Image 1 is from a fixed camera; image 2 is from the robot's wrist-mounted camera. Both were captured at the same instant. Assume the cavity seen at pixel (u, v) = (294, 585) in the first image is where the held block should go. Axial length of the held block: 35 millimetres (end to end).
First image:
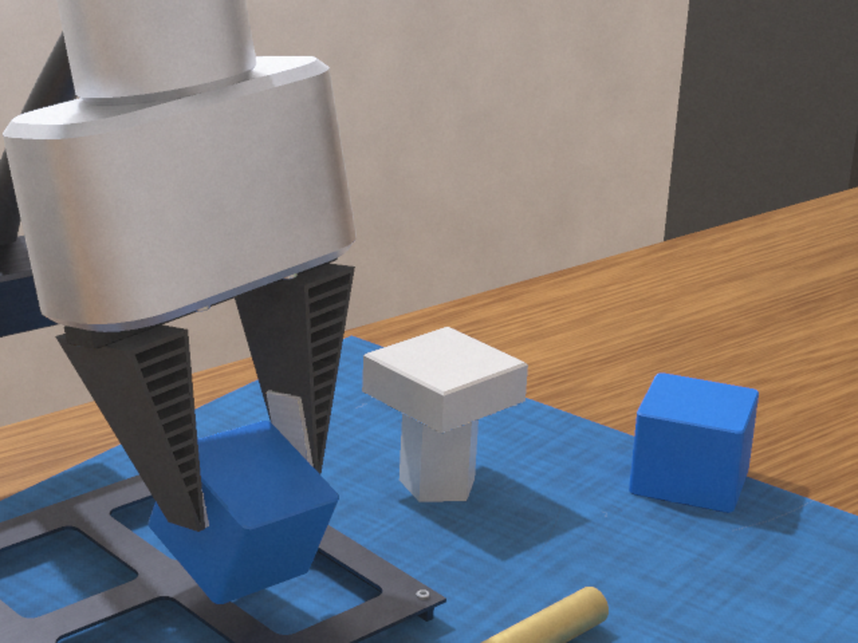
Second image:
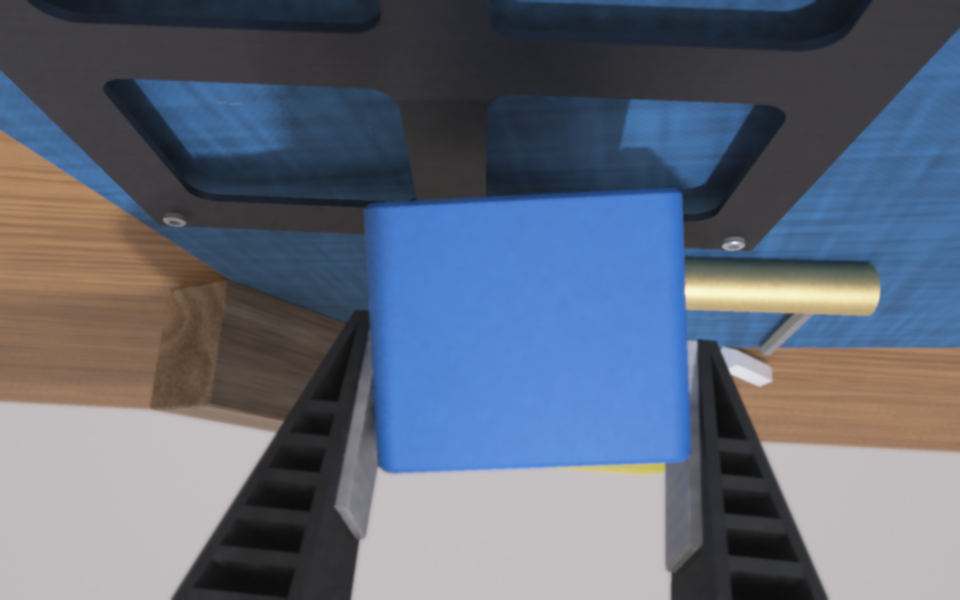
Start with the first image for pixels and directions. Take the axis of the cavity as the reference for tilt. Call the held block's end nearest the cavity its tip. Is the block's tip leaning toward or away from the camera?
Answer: It's leaning away from the camera.
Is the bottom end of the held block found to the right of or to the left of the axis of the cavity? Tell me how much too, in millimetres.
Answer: left, 21.9 mm
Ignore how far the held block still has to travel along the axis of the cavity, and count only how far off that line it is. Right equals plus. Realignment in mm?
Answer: 21.9 mm
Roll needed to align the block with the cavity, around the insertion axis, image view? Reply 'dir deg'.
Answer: cw 2
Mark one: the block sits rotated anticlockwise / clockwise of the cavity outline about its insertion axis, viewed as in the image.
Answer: anticlockwise
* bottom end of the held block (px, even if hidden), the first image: x=228, y=548
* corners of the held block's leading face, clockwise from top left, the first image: x=146, y=524, x=239, y=495, x=308, y=572, x=216, y=605
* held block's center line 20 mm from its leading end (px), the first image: x=245, y=504
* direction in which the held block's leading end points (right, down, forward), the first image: [-0.33, 0.78, 0.53]
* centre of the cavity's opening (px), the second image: x=616, y=167
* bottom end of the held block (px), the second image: x=519, y=205
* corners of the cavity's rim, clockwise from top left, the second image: x=487, y=93, x=796, y=106, x=711, y=222, x=485, y=212
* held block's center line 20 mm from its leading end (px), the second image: x=525, y=339
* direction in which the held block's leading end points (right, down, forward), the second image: [-0.05, -1.00, -0.05]
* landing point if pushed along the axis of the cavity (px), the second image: x=522, y=122
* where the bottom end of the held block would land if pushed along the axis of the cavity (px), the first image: x=228, y=584
